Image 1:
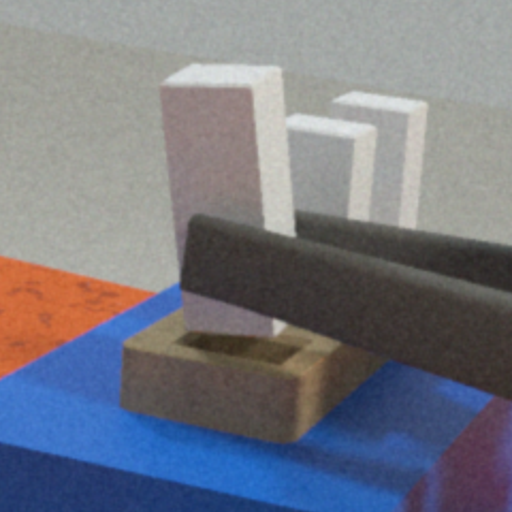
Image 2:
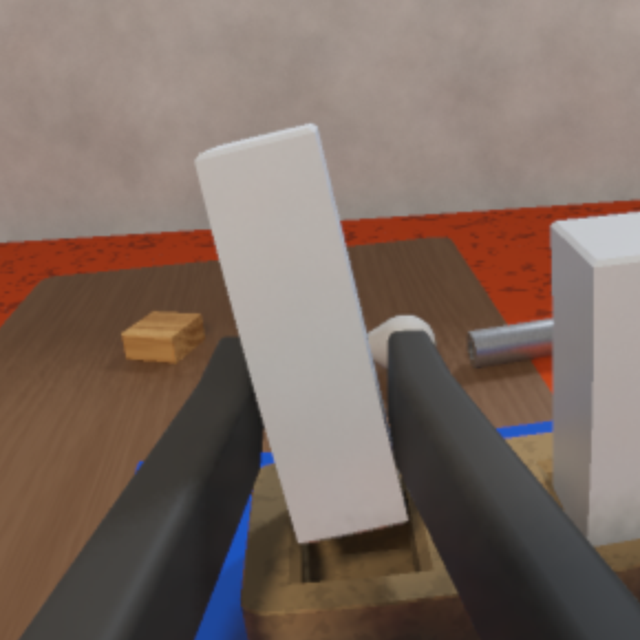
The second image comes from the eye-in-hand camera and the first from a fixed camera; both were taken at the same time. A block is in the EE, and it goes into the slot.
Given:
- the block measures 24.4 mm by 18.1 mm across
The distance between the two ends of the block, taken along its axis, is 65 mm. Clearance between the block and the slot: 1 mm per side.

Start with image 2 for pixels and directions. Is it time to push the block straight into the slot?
No. Swing the block's back end 8° right and 7° closer to the camera, pivoting on its leading end. Then push it straight in.
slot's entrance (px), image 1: (243, 341)
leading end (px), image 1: (244, 322)
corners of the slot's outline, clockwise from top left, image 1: (179, 342), (212, 322), (305, 340), (276, 362)
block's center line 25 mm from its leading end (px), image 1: (235, 230)
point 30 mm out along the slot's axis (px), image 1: (251, 228)
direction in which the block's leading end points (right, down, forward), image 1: [0.07, 0.94, 0.33]
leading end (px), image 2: (352, 503)
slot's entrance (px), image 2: (356, 526)
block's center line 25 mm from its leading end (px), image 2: (318, 373)
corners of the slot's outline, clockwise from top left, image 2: (301, 492), (405, 482), (421, 565), (299, 576)
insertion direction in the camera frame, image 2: [0.10, 0.97, 0.24]
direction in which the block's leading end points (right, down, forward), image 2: [0.23, 0.97, 0.12]
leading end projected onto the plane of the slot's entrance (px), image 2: (354, 527)
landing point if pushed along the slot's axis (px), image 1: (242, 342)
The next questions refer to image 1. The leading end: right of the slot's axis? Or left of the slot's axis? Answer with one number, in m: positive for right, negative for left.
-0.0002
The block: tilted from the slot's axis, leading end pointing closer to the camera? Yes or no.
no
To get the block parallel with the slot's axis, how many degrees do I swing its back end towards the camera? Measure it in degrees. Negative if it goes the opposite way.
-5
